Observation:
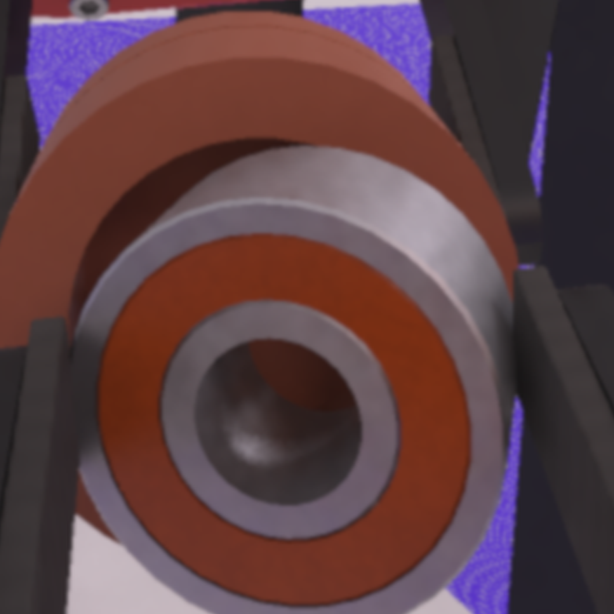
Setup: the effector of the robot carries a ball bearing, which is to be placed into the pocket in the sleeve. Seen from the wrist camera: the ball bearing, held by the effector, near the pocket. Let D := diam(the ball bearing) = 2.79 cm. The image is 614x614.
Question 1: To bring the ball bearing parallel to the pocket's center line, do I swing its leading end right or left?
Left
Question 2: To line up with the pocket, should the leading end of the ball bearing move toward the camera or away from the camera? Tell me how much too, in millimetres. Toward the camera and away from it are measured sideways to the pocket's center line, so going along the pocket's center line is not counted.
Away, 1 mm
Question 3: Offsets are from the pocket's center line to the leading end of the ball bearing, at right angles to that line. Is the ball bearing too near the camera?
Yes
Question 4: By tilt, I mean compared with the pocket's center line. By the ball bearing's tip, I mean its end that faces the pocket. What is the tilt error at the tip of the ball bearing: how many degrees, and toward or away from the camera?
3° away from the camera
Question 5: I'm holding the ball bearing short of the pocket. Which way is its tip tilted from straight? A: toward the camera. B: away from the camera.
B
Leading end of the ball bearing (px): (319, 339)
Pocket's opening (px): (258, 322)
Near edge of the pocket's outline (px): (226, 140)
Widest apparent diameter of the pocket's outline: 377 px
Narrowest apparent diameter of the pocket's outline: 360 px
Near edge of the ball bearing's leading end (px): (289, 147)
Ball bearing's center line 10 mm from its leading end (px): (288, 400)
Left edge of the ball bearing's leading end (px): (137, 353)
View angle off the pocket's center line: 22°
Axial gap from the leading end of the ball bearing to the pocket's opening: 7 mm
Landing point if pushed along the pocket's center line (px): (311, 304)
